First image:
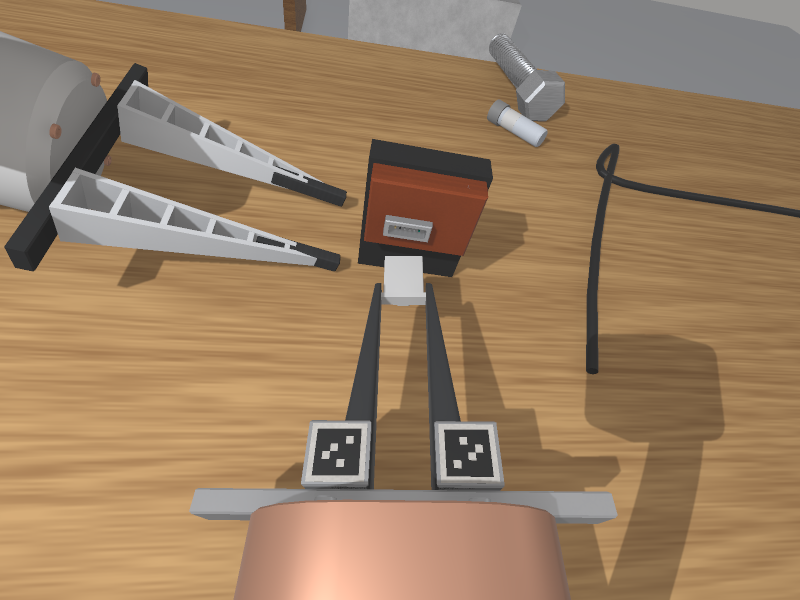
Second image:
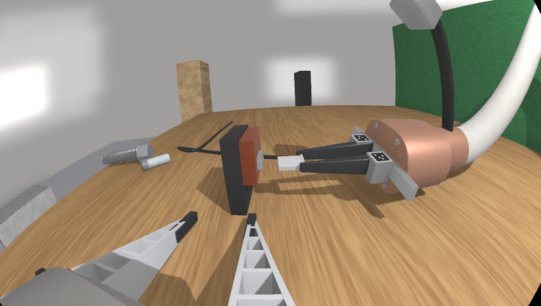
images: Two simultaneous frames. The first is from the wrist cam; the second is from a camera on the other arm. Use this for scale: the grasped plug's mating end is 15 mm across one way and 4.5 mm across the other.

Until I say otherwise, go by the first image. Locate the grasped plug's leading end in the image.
(403, 259)
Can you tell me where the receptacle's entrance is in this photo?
(407, 232)
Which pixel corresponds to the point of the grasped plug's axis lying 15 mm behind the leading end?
(403, 288)
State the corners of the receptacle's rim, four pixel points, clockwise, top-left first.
(389, 224), (426, 230), (424, 239), (387, 233)
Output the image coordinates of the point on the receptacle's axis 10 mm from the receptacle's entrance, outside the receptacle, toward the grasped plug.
(405, 249)
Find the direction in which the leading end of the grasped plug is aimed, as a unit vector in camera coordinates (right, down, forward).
[0.01, -0.81, 0.59]
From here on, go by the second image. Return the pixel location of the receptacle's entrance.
(262, 159)
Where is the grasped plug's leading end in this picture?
(277, 163)
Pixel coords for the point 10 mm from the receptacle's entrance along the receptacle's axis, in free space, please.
(275, 158)
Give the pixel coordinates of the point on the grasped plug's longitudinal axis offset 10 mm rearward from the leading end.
(290, 162)
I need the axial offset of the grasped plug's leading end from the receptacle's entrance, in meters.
0.012
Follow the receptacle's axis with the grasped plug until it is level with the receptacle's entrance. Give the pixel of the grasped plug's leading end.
(263, 164)
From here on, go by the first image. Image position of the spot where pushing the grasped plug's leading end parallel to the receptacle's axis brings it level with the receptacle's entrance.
(405, 238)
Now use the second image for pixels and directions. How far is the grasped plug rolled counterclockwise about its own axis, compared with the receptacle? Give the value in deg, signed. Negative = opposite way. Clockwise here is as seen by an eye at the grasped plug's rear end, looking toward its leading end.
+9
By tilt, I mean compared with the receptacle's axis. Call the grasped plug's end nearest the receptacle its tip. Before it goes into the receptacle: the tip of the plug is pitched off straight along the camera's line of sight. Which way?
Toward the lens
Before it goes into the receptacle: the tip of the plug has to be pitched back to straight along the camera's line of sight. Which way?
Away from the lens
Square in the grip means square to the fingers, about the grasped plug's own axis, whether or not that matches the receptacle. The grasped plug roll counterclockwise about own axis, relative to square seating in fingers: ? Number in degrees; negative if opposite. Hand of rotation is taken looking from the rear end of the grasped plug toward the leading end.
0
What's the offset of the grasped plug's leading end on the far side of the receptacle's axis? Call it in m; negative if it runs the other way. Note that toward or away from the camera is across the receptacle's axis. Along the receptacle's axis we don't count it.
+0.001
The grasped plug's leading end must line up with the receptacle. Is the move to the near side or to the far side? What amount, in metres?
0.001 m to the near side
